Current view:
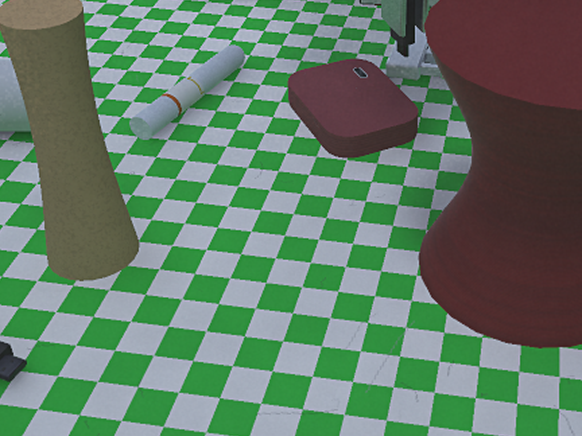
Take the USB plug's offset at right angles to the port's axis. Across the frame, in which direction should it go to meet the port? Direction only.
left

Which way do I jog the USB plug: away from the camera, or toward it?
toward

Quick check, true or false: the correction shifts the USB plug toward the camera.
True

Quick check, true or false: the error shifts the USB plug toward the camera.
False
